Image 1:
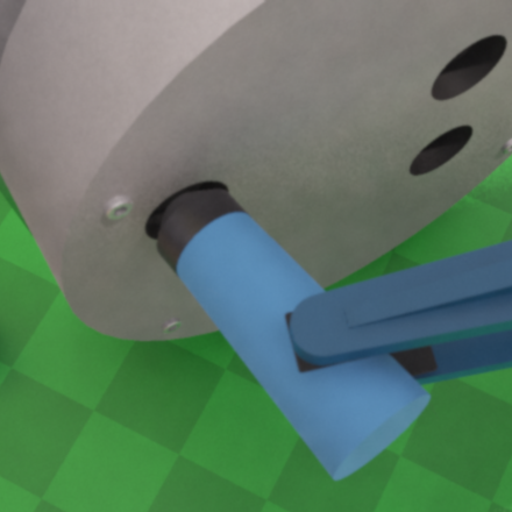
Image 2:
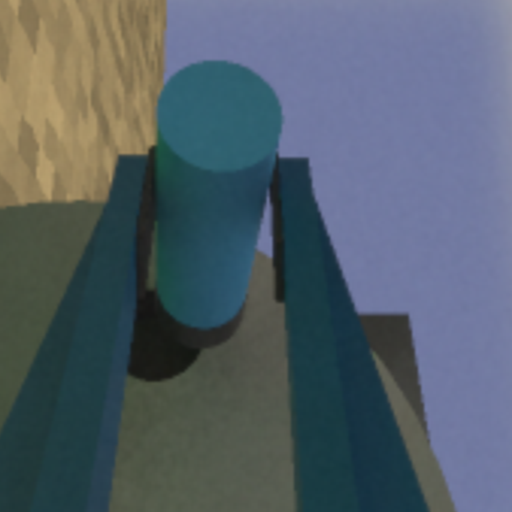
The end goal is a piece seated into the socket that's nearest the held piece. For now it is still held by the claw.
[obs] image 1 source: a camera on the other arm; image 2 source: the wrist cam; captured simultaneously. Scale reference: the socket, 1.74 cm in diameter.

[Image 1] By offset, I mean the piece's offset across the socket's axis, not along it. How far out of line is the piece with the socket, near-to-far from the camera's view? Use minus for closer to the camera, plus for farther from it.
-8 mm
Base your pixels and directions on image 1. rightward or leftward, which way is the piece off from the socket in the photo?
leftward
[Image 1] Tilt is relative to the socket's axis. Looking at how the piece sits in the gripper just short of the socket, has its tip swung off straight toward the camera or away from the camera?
Its tip has swung 4° away from the camera.
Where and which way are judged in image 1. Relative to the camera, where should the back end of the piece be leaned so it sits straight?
Away from the camera
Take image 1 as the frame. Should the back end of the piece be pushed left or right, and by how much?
Left, 10°
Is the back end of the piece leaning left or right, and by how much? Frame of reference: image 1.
Right, 10°
